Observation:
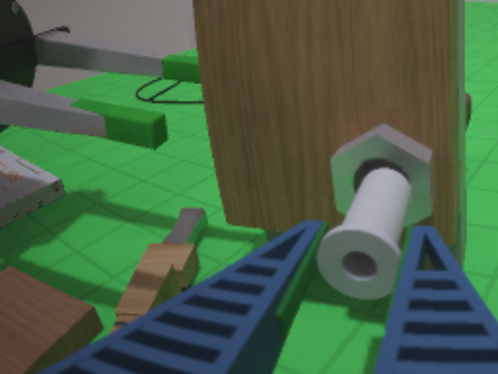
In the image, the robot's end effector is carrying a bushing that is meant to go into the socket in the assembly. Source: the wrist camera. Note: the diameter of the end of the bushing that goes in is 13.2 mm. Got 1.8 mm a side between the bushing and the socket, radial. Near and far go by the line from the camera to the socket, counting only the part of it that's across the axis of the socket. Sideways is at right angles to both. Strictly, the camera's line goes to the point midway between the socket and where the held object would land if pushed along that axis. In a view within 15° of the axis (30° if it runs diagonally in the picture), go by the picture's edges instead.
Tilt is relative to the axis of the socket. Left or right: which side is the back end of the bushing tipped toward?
Right
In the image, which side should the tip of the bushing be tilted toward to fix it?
Right
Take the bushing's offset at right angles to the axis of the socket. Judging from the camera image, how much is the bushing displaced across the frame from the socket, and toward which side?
2 mm toward the right
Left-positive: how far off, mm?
-2 mm
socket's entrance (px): (380, 188)
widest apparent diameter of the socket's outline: 60 px
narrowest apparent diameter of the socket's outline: 51 px
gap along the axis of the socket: 9 mm
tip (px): (386, 191)
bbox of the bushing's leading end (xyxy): [361, 168, 411, 213]
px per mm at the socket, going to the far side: 3.1
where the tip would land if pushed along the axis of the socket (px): (393, 176)
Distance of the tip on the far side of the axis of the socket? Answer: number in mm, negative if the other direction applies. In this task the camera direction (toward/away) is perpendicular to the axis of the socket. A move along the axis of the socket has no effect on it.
-5
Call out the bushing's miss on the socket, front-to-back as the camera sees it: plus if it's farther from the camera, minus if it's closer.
-5 mm
